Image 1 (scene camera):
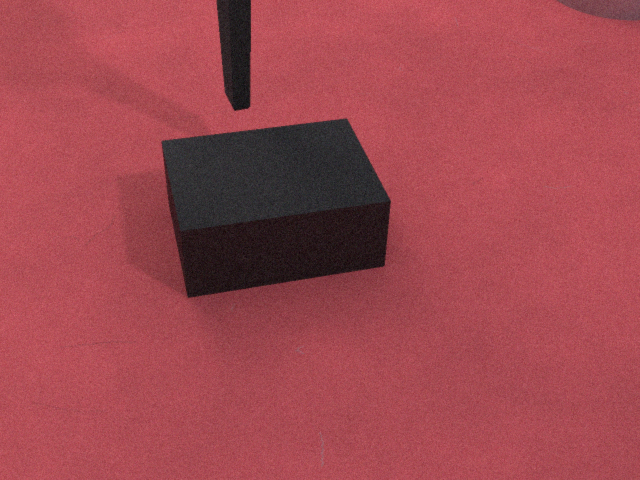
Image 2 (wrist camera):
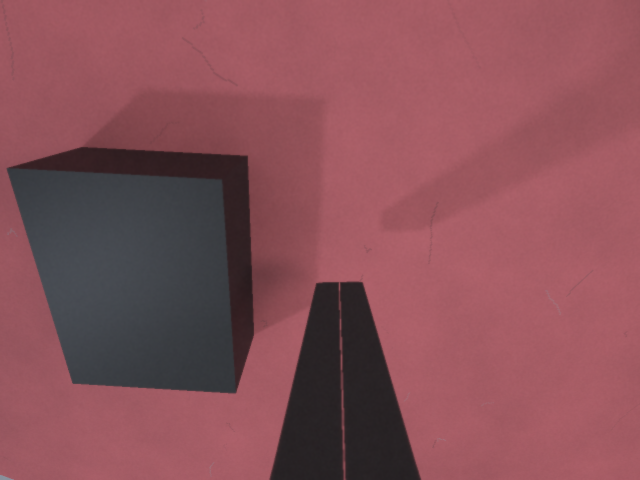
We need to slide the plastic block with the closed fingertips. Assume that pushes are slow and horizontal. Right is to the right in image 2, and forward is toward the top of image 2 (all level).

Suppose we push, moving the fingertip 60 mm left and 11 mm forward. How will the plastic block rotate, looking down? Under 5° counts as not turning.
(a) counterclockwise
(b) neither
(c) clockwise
a
